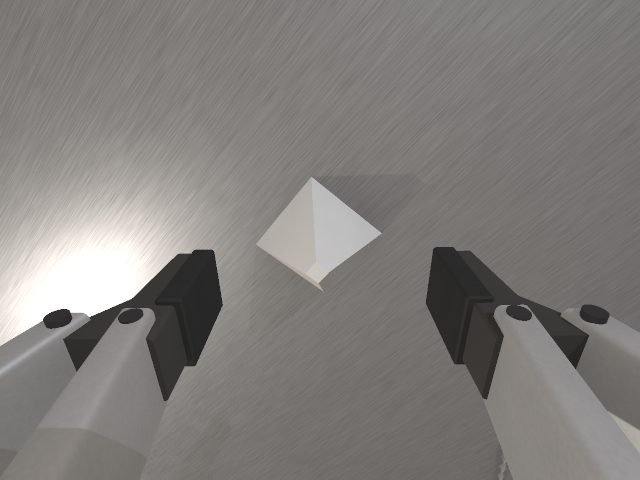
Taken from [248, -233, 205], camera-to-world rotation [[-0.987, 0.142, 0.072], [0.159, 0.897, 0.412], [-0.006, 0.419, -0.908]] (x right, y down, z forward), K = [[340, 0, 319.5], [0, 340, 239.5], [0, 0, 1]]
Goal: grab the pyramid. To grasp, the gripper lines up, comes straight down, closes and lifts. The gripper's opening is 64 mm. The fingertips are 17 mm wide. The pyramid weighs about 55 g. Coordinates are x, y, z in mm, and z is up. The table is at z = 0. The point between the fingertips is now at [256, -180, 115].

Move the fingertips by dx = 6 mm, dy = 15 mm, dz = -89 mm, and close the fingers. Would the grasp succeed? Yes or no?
No
